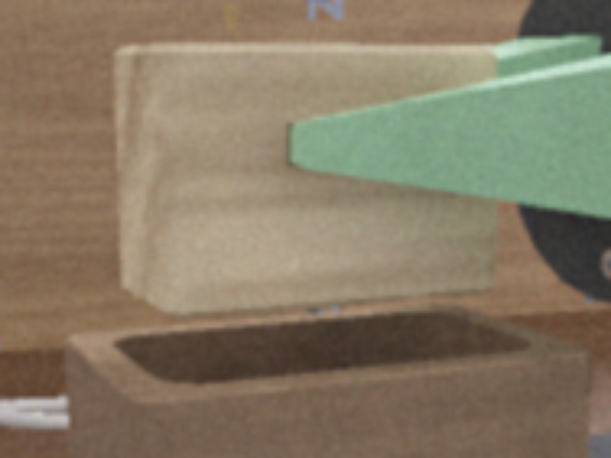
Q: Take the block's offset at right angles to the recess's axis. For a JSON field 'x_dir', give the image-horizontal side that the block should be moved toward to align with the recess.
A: right
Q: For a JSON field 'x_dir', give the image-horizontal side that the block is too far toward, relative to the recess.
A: left
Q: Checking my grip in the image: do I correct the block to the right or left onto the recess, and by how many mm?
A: Right, 2 mm
